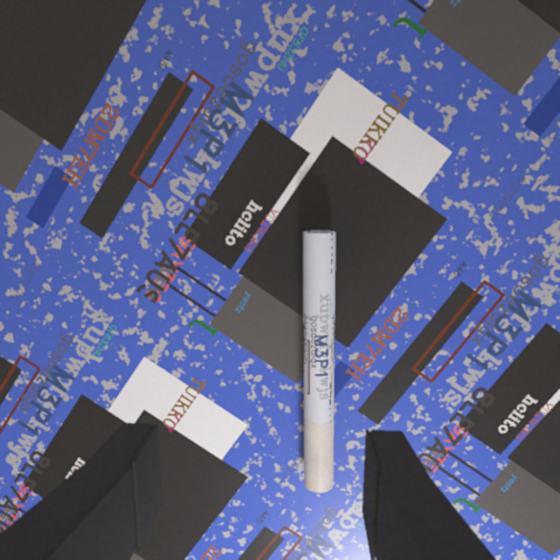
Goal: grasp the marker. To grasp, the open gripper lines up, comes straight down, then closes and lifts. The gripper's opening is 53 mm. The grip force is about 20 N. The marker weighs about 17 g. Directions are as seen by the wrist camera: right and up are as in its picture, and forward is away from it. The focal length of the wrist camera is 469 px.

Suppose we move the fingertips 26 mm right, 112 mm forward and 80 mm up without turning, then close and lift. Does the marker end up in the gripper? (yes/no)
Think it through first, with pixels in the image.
Open fingertips: (269, 216) and (375, 217)
Their height above the table: 6 mm
Way in: clear.
The fingers overlap it by 10 mm from their tips.
Width at the pads: 15 mm
Once gripped, the pads press on it head-on.
Weight: about 17 g
Center of mass: (319, 365), 69 mm horizontally from the middle of where it's gripped
The pads can hold that.
Answer: yes
